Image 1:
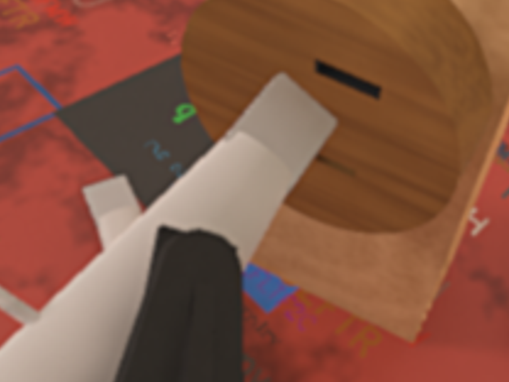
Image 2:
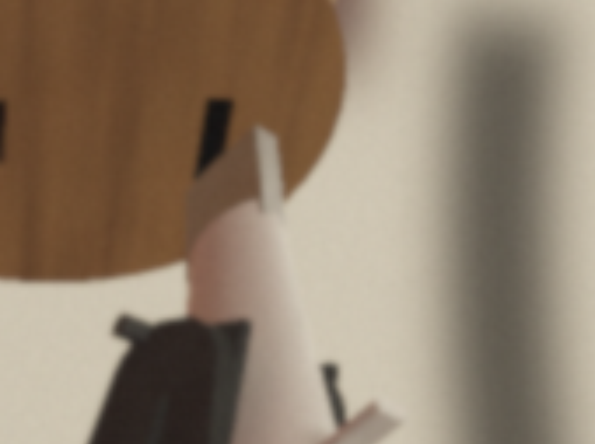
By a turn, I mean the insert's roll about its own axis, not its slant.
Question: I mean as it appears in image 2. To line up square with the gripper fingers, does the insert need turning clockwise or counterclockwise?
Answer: clockwise
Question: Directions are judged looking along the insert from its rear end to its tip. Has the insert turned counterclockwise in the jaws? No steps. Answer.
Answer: yes
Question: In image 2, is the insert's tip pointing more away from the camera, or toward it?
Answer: away
